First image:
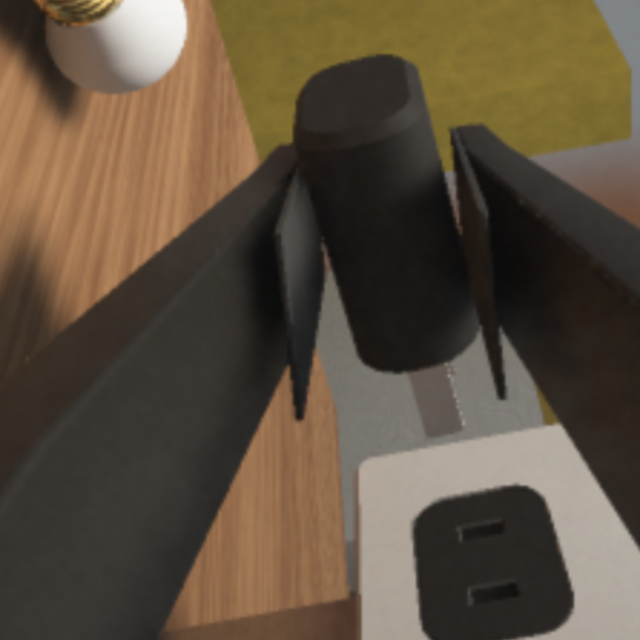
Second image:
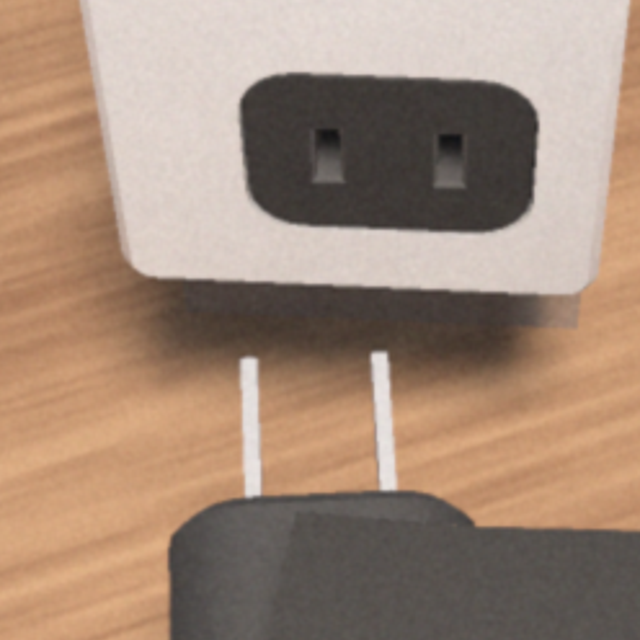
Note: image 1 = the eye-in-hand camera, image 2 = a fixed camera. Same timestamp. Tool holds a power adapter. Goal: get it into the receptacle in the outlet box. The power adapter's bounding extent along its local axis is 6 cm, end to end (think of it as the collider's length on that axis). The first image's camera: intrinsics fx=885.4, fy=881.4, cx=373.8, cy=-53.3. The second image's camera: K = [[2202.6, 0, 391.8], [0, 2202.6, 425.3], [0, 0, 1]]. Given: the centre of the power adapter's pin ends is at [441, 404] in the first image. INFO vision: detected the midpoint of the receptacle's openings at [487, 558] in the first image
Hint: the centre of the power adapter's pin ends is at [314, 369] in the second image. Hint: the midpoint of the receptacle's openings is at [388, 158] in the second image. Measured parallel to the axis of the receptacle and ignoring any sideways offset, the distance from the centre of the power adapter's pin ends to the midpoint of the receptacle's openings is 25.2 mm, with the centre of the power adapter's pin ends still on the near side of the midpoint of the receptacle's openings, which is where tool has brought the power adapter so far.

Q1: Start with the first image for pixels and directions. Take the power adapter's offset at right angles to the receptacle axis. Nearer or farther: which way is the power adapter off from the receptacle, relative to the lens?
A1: Farther

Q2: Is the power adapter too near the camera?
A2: No

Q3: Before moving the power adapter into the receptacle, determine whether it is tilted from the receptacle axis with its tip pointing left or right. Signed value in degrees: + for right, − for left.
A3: 4

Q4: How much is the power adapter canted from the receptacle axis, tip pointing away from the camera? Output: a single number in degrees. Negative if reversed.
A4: 7

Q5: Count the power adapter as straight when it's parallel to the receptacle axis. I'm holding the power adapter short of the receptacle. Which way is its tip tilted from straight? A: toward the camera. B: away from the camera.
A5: B

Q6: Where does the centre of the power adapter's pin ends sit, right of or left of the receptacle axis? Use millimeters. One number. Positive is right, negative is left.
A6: -3.1

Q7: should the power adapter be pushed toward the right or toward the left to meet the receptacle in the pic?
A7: toward the right
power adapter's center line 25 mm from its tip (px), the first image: [407, 281]
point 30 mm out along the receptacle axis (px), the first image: [458, 397]
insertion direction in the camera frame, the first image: [0.17, 0.98, 0.14]
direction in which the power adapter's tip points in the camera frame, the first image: [0.24, 0.94, 0.25]
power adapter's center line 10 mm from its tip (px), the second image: [318, 458]
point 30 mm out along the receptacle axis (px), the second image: [369, 394]
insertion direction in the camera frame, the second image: [0.06, -0.82, 0.56]
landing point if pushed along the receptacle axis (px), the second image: [333, 175]
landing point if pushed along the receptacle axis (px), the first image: [465, 534]

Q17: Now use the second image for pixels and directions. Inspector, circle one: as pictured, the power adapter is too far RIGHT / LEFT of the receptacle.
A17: Left

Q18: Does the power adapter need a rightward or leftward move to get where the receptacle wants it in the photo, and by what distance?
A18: Rightward, 5.6 mm

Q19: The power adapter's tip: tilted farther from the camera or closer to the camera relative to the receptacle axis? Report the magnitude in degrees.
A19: 4° closer

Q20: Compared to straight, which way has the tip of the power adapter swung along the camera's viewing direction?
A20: Toward the camera
